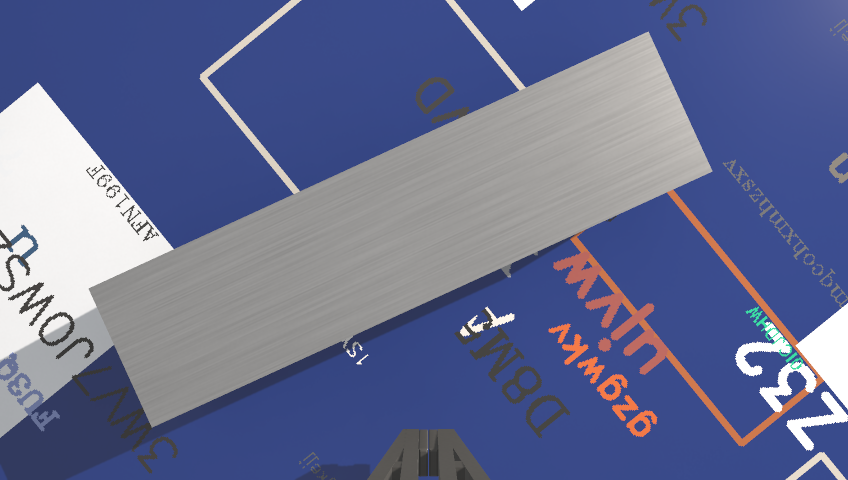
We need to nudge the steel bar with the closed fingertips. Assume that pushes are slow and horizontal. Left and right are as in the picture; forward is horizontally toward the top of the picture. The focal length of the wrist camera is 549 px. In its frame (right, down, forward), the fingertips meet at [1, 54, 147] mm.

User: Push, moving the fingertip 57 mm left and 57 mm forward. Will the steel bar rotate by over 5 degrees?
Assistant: Yes
